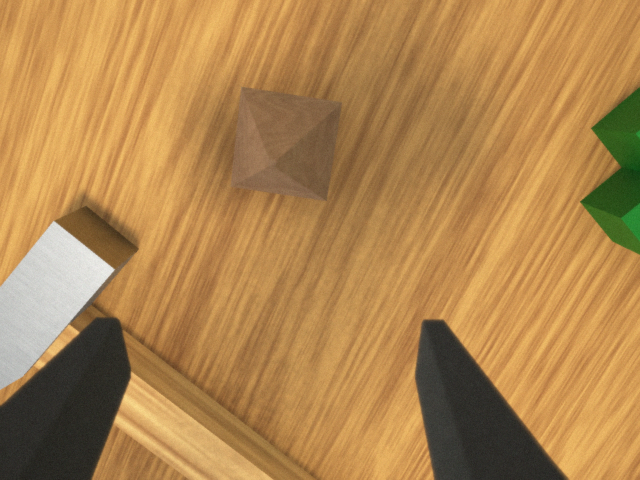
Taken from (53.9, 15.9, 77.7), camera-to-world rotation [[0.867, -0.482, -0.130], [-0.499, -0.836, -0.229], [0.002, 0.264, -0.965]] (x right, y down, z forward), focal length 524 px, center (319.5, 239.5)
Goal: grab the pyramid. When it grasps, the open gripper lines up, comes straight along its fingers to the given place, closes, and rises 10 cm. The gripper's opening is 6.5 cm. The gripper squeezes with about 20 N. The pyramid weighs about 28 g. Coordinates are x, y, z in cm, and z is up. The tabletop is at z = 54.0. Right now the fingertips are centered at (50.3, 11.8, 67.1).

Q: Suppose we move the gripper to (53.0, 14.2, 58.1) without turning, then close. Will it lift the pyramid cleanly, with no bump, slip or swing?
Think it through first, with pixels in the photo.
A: Open fingertips: (233, 151) and (409, 152)
Their height above the table: 4.1 cm
Way in: clear.
The fingers overlap it by 2.5 cm from their tips.
Width at the pads: 1.9 cm
Once gripped, the pads press on it about 20° from head-on.
Weight: about 28 g
Center of mass: (282, 149)
The pads can hold that.
Answer: Yes.

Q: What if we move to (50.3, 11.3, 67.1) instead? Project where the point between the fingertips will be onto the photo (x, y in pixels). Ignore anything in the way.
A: (283, 364)

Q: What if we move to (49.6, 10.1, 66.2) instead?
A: (286, 399)

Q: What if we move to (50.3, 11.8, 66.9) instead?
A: (272, 342)

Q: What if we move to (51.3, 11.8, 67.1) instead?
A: (309, 326)

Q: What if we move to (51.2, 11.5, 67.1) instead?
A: (312, 341)

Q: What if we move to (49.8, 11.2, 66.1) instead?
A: (271, 356)
